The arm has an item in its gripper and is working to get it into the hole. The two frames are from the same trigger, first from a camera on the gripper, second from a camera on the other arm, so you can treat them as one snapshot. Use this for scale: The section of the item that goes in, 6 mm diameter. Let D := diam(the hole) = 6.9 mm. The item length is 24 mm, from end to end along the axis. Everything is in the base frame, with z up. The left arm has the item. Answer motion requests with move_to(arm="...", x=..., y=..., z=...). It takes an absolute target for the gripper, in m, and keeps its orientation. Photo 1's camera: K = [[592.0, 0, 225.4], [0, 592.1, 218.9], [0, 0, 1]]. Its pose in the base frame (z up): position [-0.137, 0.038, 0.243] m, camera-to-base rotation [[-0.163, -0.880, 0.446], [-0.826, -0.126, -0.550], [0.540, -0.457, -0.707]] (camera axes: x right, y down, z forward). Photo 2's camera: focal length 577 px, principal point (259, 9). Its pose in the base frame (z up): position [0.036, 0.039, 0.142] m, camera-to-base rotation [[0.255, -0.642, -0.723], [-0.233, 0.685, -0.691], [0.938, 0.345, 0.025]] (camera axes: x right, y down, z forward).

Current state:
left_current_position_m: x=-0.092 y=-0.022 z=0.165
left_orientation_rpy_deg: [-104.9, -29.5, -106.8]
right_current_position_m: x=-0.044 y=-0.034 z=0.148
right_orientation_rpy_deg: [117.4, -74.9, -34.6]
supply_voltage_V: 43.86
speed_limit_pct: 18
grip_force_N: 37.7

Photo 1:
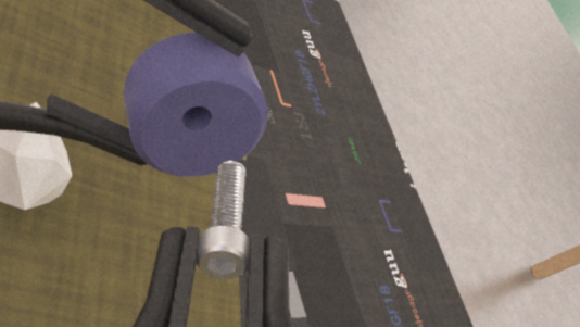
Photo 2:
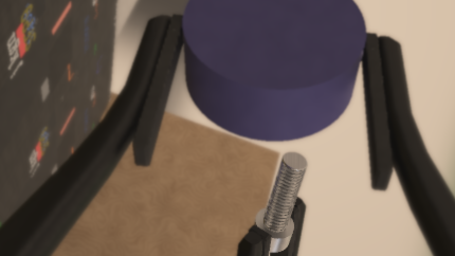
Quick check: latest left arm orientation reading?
[-104.9, -29.5, -106.8]
